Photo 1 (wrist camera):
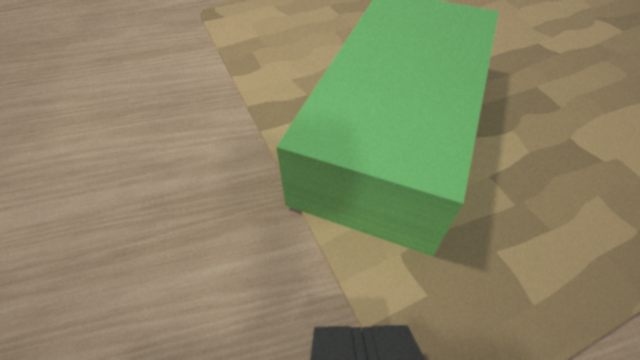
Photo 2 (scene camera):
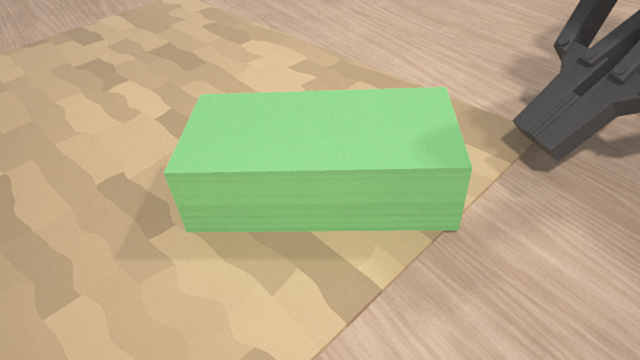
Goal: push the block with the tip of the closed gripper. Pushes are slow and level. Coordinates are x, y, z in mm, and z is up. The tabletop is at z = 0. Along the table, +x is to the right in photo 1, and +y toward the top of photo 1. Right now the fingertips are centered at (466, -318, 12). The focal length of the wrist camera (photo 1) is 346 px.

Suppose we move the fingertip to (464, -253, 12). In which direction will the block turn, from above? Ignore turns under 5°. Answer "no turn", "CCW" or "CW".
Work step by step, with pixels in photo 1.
The push goes from (360, 345) to (344, 154).
In photo 1, it goes mostly up.
The center of mass is at (401, 100). Projected to the push's height, it's at (399, 107).
The push's line passes left of the center of mass.
Pushing up, left of the center of mass, turns it clockwise.
Answer: CW

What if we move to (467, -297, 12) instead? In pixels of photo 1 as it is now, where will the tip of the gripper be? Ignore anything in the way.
(360, 266)
